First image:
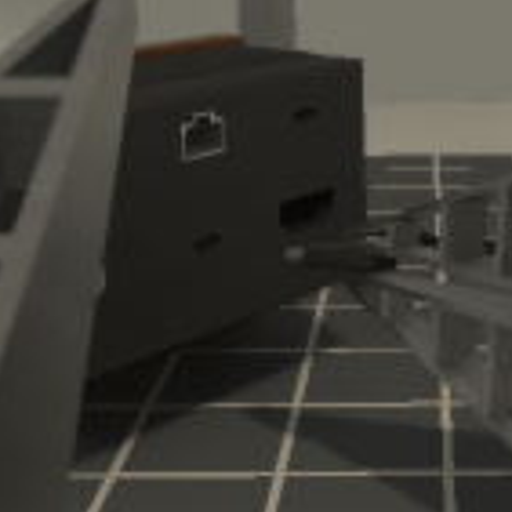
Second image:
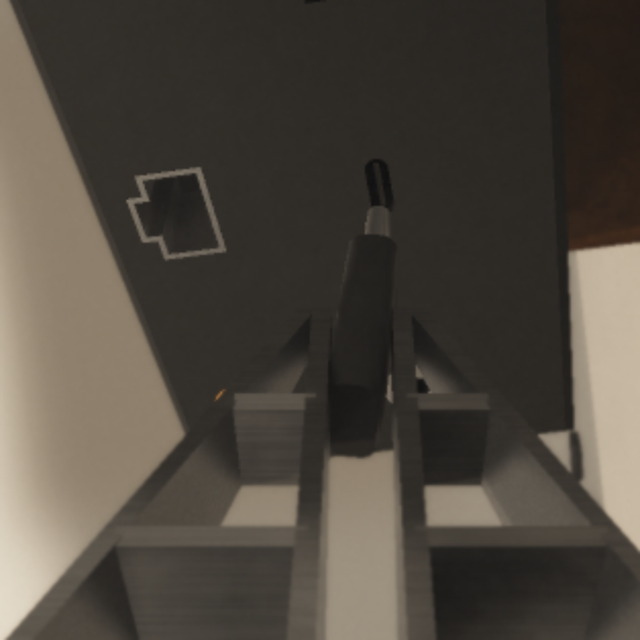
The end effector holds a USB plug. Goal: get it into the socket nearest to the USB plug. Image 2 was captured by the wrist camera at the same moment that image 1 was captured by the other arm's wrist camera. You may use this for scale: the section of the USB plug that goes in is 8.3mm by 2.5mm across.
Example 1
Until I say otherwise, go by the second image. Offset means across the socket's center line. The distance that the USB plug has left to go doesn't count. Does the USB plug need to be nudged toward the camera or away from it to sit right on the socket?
Away from it
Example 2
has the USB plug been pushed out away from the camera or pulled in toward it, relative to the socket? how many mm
pulled in toward the camera, 8.8 mm
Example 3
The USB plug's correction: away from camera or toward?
Away from the camera.
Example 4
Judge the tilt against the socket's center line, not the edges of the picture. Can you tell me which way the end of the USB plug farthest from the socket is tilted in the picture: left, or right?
Left
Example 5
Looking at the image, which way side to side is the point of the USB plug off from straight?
Right
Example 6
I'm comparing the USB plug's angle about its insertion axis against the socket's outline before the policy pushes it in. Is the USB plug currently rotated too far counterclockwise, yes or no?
No.
